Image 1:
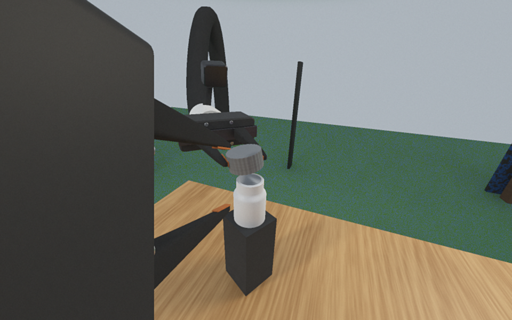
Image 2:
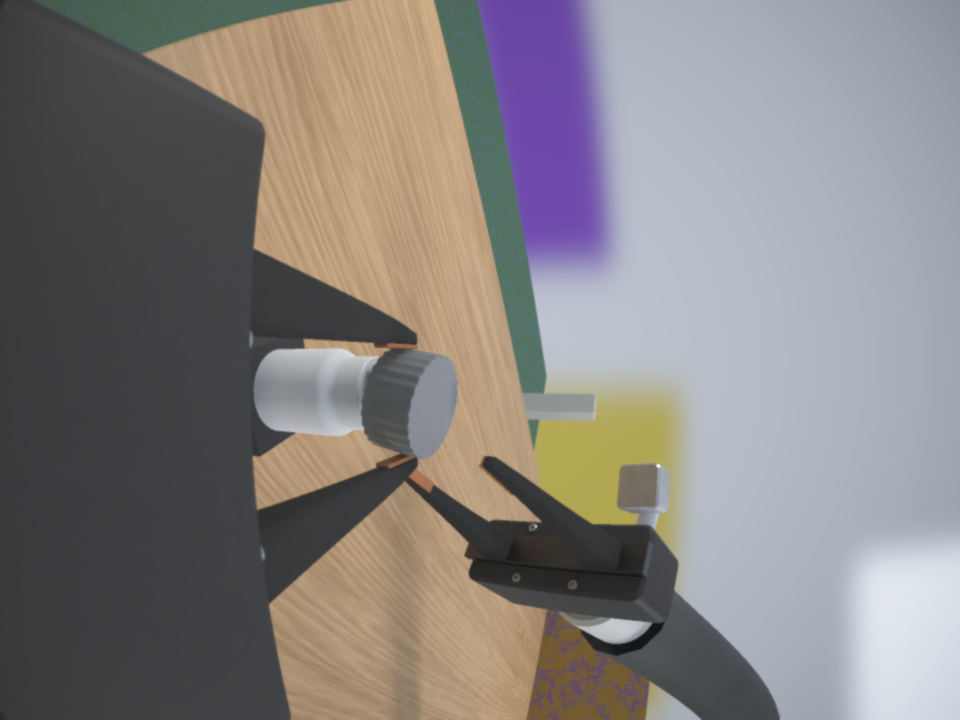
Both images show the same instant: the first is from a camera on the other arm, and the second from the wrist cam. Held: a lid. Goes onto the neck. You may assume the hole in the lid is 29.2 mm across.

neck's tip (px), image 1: [250, 179]
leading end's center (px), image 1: [246, 166]
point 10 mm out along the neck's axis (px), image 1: [250, 170]
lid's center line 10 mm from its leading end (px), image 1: [244, 157]
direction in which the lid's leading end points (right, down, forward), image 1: [0.16, 0.90, 0.42]
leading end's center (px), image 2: [390, 397]
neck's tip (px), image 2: [377, 393]
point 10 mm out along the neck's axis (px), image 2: [401, 394]
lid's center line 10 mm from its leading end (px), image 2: [415, 403]
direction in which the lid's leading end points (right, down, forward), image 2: [-0.92, -0.17, 0.35]
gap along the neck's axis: 10.1 mm
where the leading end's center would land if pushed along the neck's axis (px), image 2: [365, 396]
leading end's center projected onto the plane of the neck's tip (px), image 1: [246, 175]
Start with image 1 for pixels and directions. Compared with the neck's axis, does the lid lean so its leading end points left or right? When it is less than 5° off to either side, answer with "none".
right
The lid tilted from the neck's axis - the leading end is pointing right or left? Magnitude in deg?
11° right
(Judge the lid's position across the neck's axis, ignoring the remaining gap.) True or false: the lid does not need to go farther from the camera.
True
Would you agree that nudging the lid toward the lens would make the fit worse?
No
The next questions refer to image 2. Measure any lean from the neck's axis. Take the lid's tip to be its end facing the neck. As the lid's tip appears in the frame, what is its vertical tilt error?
Tip tilted up
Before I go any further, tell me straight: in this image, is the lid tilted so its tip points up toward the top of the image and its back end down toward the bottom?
Yes
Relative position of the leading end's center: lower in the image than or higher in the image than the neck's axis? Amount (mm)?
1.0 mm lower
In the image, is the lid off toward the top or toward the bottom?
Bottom
